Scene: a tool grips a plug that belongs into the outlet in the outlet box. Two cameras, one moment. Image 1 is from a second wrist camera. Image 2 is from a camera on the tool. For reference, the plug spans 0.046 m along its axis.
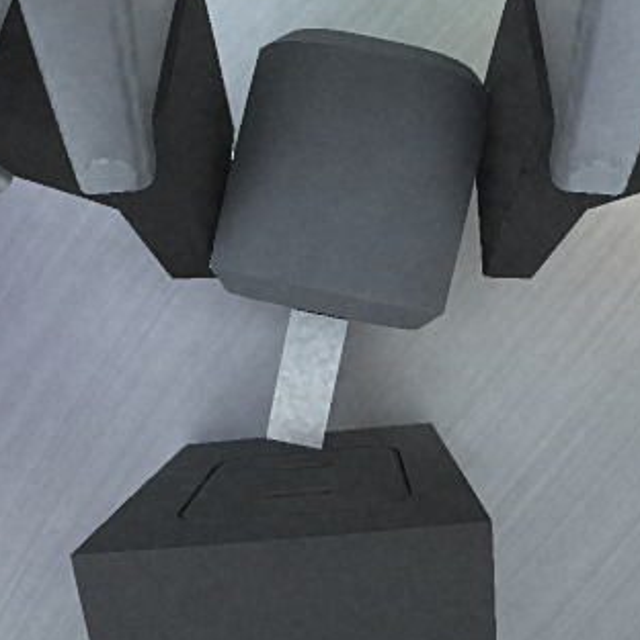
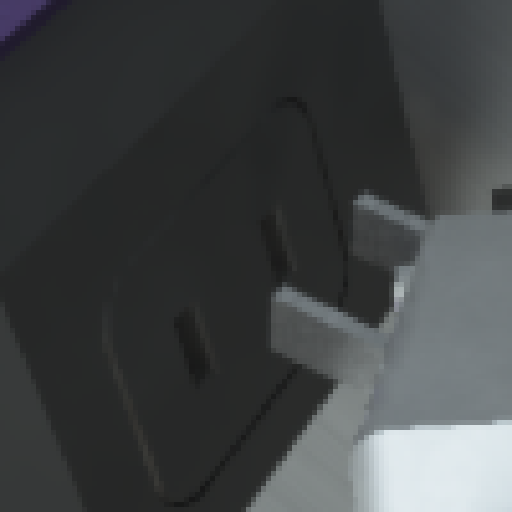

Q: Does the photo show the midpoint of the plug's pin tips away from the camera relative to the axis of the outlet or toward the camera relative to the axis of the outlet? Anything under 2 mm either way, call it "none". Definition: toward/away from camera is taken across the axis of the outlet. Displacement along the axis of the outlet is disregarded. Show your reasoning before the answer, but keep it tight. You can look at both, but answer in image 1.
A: Image 1: leading end at (297, 432), outlet at (299, 478)
Image 2: leading end at (314, 267), outlet at (239, 296)
Let g be the gap along the axis, d the offset away from image 1's camera, and s the offset to the right in image 1
s ≈ 0.3 mm
In image 1 it looks 5.6 mm out along the axis: 0.97 g + 0.23 d = 5.6
In image 2 it looks -3.5 mm across the axis (down is positive): -0.78 d + 0.62 s = -3.5
Solving: g = 4.7 mm, d = 4.7 mm
So: Away
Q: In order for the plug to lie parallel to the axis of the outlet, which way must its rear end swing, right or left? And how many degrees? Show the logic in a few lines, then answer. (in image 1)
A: Leading end at (297, 432)
30 mm back along its center line: (350, 187)
If it were straight, that would be at (275, 185)
The difference has a component of 73.3 px right
At about 8.54 px/mm, that's 73.3 / 8.54 = 8.6 mm
Its rear end leans asin(8.6 / 30) = 17° that way, so its leading end points left
So: Left, 17°
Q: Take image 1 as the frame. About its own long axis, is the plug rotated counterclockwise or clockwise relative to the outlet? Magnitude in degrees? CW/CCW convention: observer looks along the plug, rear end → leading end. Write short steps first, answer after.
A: Across its leading end, its midline runs from (272, 427) to (323, 437)
Matched to the outlet, that would run from (272, 427) to (323, 437)
So it's rolled about 0°
So: 0°
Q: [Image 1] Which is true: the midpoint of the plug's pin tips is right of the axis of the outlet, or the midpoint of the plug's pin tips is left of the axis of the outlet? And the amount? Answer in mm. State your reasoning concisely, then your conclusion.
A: Leading end at (297, 432), outlet at (299, 478)
Gap along the axis ≈ 4.6 mm
Pushed straight in, it lands at (301, 468)
Its miss has a component of 2.8 px right
Scale that way ≈ 8.36 px/mm
Offset = 2.8 / 8.36 = 0.3 mm
So: Right, 0.3 mm
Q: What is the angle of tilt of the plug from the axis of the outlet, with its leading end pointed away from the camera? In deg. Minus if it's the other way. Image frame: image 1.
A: 4
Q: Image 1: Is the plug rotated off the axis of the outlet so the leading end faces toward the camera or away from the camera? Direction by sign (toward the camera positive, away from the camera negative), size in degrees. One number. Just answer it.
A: -4
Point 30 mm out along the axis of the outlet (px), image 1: (275, 218)
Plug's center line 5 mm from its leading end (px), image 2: (365, 290)
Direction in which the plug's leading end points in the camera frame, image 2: [-0.90, -0.36, 0.25]
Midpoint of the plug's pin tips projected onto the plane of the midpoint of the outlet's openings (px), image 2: (269, 258)
